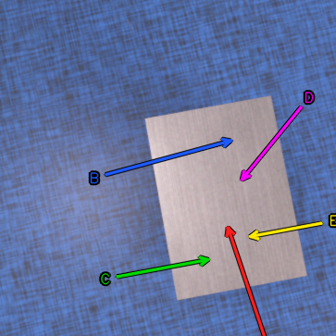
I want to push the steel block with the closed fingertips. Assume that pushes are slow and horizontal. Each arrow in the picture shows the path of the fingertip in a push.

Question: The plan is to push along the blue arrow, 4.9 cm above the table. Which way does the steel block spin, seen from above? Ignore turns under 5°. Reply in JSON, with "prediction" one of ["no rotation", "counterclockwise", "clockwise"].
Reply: {"prediction": "clockwise"}

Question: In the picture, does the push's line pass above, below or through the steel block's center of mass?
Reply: Above it

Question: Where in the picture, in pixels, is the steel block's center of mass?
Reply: (222, 202)

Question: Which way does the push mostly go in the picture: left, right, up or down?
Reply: right

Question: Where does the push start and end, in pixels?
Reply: From (106, 174) to (230, 140)
